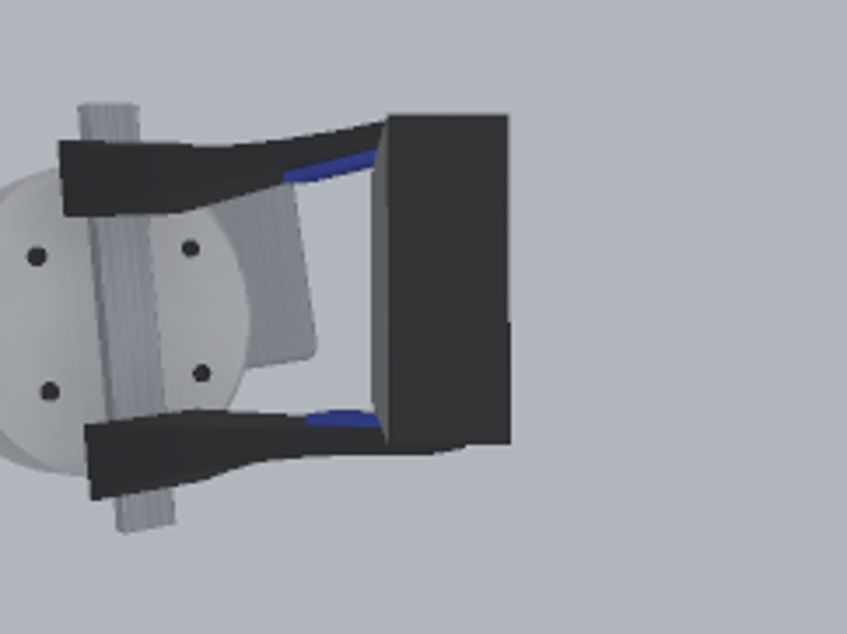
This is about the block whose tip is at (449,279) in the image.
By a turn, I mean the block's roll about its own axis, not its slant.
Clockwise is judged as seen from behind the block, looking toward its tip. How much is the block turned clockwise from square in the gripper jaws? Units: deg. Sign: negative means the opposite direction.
-5
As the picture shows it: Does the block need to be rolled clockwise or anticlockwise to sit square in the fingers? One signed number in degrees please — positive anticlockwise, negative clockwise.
+5
